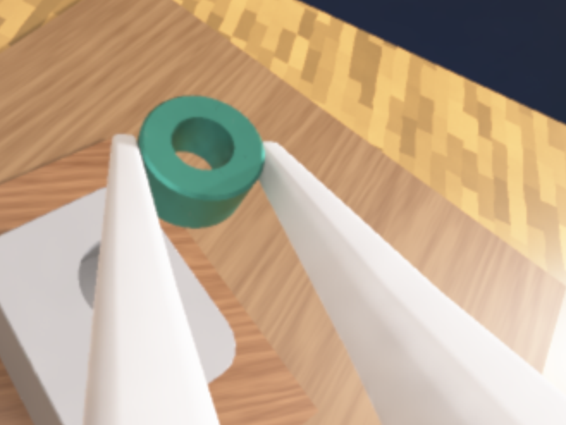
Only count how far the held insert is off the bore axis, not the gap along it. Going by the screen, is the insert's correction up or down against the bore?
The correction is down on the screen.
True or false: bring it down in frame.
True
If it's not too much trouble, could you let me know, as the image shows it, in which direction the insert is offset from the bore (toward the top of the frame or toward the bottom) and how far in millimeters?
Toward the top of the frame, 8.5 mm
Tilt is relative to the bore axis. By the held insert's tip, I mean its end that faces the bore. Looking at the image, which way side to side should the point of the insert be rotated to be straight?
Left
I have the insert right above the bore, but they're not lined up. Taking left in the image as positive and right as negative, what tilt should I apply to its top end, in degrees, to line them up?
-9°
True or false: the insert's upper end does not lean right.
true
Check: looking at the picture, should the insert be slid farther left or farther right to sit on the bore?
Farther left
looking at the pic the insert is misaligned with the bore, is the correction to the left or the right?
to the left
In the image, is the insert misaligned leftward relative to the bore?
No
